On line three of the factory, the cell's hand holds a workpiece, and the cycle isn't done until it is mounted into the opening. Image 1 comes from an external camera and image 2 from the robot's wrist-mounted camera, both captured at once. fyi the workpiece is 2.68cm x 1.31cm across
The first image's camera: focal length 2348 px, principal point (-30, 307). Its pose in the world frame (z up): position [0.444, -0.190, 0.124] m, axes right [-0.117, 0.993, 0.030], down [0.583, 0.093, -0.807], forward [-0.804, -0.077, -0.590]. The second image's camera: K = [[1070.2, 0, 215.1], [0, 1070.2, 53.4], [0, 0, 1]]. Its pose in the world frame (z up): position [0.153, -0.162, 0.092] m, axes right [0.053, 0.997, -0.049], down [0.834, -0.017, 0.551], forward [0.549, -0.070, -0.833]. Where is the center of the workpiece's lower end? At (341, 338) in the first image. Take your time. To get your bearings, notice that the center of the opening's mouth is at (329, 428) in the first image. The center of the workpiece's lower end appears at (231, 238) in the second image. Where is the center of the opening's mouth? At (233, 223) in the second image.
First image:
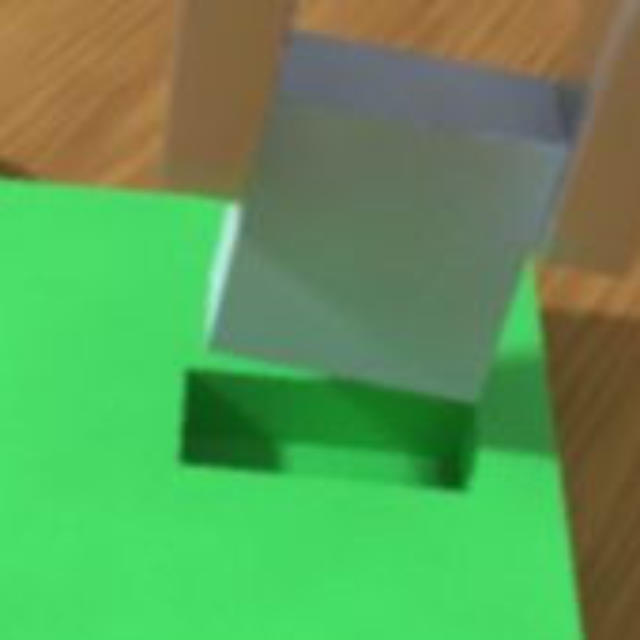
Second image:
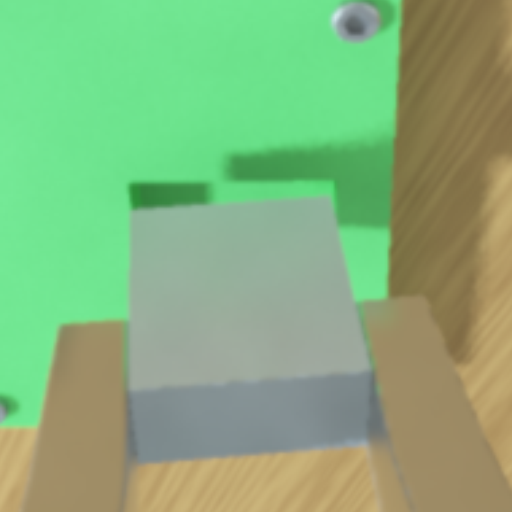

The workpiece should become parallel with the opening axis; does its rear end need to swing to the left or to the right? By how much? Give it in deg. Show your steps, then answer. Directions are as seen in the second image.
Leading end at (231, 238)
20 mm back along its center line: (244, 353)
If it were straight, that would be at (225, 354)
The difference has a component of 18.9 px to the right
At about 8.31 px/mm, that's 18.9 / 8.31 = 2.3 mm
Its rear end leans asin(2.3 / 20) = 7° that way, so its leading end points to the left
Final answer: 7 deg left
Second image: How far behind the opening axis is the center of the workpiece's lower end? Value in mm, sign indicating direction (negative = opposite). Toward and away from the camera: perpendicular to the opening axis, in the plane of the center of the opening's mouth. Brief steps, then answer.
The second image: leading end at (231, 238), opening at (233, 223)
The first image: leading end at (341, 338), opening at (329, 428)
Let g be the gap along the axis, d the offset away from the second image's camera, and s the offset to the right in the second image
s ≈ -0.2 mm
In the second image it looks 2.0 mm out along the axis: 0.68 g + 0.74 d = 2.0
In the first image it looks 9.1 mm out along the axis: 0.79 g - 0.62 d + 0.01 s = 9.1
Solving: g = 7.9 mm, d = -4.6 mm
Final answer: -4.6
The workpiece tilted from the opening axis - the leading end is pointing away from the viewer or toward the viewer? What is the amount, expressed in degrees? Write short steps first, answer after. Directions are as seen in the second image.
If it were straight, the workpiece would be seen about 43° from end-on
It's seen about 43° from end-on
Its rear end leans 43 - 43 = 0°
Final answer: 0 deg
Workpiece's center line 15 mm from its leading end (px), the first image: (378, 215)
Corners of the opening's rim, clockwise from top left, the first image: (185, 367), (474, 394), (483, 494), (178, 464)
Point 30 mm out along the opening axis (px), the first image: (368, 176)
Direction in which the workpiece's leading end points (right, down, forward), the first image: [-0.14, 0.79, 0.60]
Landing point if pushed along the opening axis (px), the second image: (233, 199)
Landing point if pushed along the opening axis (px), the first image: (331, 401)
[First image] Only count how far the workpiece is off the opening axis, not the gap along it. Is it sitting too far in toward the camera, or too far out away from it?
Too far out away from it
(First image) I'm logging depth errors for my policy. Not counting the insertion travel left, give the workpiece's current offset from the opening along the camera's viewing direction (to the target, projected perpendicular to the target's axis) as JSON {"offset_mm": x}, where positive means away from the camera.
{"offset_mm": 4.5}
